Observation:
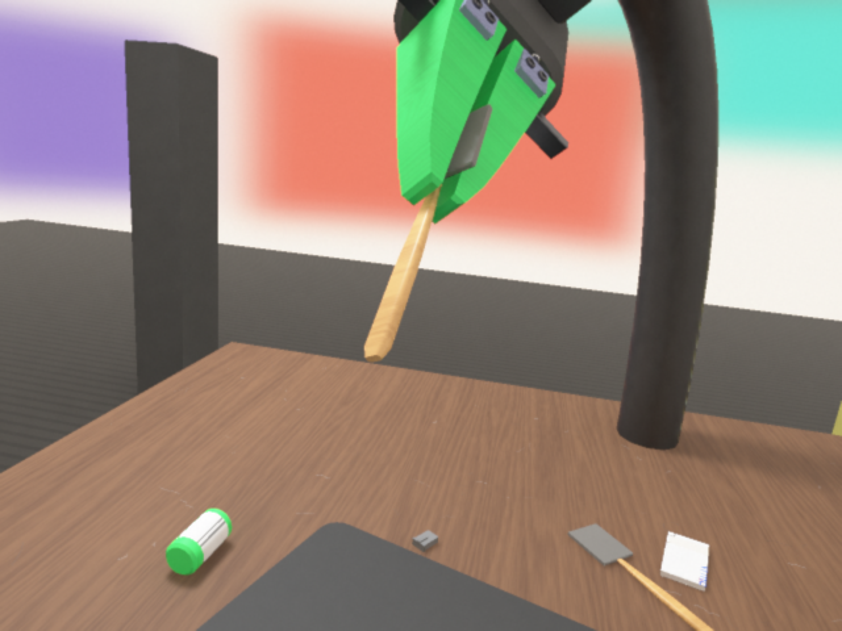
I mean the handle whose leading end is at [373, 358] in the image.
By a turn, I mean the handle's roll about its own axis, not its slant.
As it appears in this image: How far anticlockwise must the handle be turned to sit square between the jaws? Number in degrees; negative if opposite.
13.5
